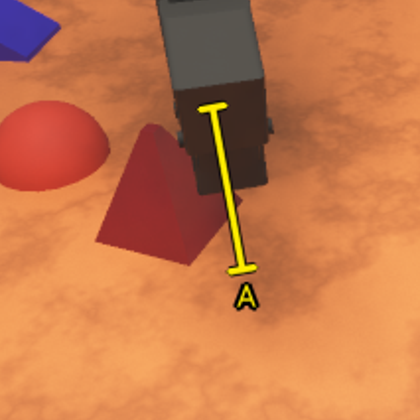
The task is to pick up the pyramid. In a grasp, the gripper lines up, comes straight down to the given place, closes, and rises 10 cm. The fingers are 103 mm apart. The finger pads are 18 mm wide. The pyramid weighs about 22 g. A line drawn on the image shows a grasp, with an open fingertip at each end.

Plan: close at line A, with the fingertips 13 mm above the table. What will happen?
It slips out as the fingers close.
